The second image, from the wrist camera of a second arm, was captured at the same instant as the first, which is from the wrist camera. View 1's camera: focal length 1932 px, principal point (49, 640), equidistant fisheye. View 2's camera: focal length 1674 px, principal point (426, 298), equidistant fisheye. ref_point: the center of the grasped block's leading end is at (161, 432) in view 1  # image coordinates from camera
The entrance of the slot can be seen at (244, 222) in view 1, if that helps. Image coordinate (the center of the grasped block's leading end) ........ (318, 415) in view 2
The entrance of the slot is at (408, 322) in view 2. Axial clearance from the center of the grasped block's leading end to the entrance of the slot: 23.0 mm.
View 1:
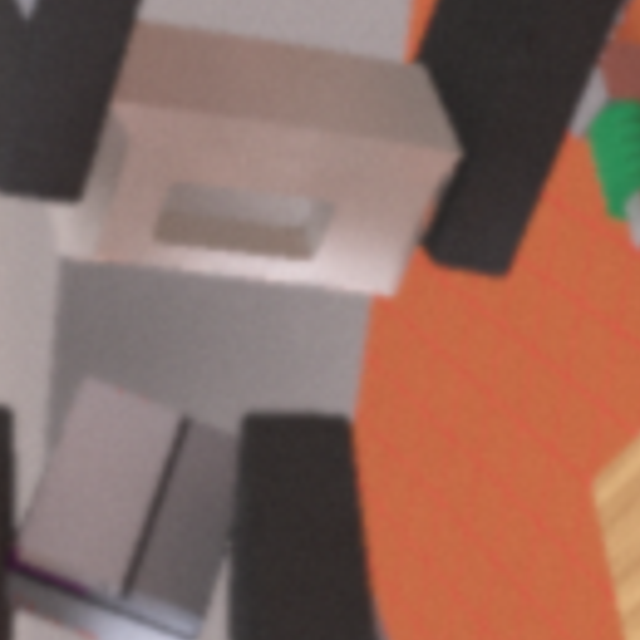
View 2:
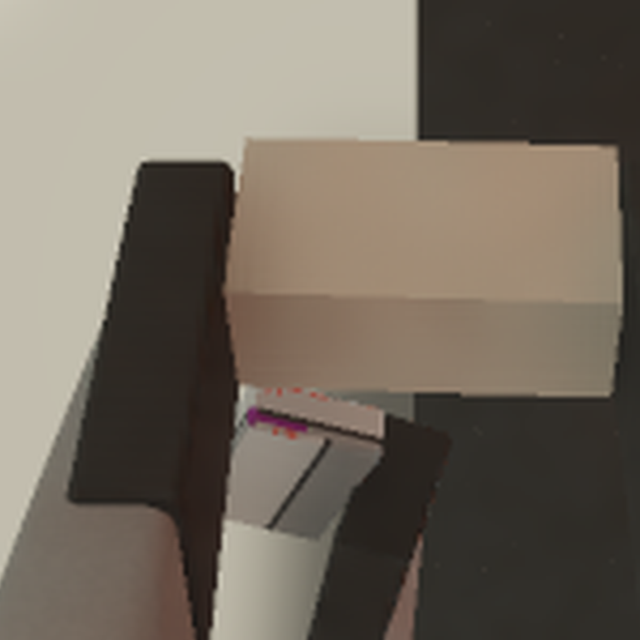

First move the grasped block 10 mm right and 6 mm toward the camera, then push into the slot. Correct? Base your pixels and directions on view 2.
No. Tilt the grasped block's tail end 23 deg right and 3 deg toward the camera, pivoting on its leading end. Then make that move, and push it straight in.
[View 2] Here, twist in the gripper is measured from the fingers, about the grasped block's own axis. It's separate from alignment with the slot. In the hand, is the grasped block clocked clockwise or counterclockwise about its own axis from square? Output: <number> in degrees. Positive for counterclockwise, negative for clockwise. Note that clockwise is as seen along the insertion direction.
-15
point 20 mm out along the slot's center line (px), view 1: (289, 378)
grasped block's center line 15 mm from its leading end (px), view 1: (116, 558)
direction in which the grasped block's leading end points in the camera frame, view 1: [0.27, -0.71, 0.65]
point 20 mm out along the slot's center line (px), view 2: (411, 439)
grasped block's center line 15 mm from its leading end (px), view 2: (275, 480)
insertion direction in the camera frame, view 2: [-0.01, -0.62, -0.79]
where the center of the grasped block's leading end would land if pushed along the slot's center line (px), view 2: (304, 280)
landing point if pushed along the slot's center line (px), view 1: (121, 248)
